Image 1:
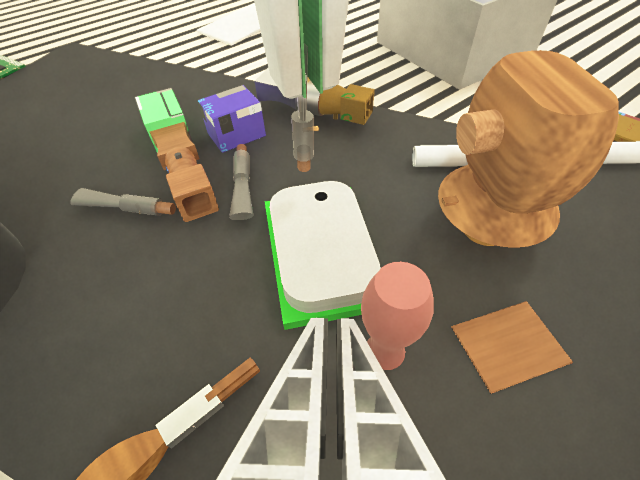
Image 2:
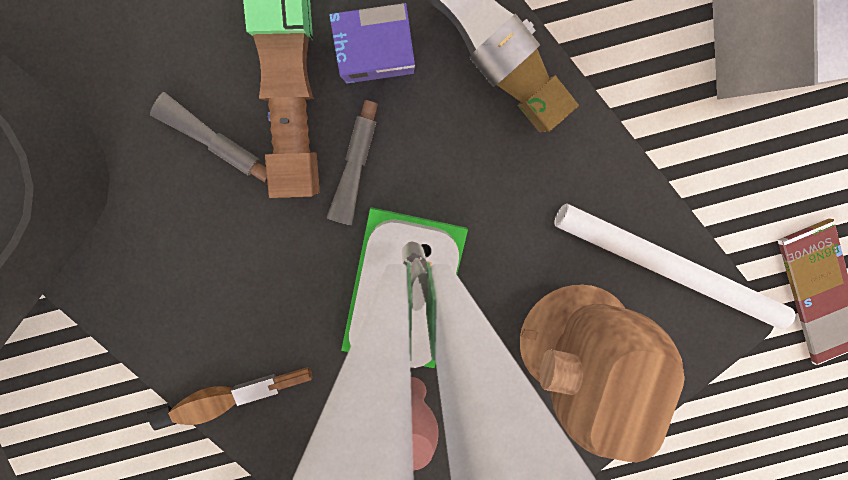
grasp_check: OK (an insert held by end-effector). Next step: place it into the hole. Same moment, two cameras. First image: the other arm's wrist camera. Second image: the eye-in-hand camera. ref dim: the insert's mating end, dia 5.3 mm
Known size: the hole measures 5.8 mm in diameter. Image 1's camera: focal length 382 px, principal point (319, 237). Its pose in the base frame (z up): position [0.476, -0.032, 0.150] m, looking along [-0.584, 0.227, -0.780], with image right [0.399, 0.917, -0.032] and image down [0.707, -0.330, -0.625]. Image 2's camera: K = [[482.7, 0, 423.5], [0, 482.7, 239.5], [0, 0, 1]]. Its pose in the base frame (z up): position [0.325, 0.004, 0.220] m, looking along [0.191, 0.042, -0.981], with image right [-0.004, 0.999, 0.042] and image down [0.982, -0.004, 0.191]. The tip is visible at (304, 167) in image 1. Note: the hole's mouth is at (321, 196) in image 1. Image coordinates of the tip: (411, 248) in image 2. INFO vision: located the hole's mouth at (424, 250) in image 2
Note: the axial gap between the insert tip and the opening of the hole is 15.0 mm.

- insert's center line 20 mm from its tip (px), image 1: (302, 126)
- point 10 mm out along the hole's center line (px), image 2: (425, 256)
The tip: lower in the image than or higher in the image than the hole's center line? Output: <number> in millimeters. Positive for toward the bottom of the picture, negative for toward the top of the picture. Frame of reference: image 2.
-4.2
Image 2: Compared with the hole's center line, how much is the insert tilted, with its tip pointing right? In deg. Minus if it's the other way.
-1.5
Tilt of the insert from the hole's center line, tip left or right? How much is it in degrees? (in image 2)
1.5° left
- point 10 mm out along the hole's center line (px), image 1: (320, 179)
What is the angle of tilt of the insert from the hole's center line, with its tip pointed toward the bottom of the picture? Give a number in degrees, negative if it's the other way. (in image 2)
-1.8
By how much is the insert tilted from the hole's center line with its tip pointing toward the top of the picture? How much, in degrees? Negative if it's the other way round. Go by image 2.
+1.8
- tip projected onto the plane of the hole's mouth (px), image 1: (306, 193)
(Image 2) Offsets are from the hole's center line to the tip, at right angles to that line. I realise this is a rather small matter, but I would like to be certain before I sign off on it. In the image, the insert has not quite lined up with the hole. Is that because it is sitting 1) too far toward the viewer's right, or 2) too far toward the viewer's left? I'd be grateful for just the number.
2
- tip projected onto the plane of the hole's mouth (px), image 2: (411, 240)
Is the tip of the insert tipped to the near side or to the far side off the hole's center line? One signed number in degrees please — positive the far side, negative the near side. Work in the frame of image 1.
+1.1
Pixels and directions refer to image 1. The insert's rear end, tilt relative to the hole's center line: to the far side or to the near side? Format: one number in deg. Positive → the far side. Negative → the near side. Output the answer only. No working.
-1.1
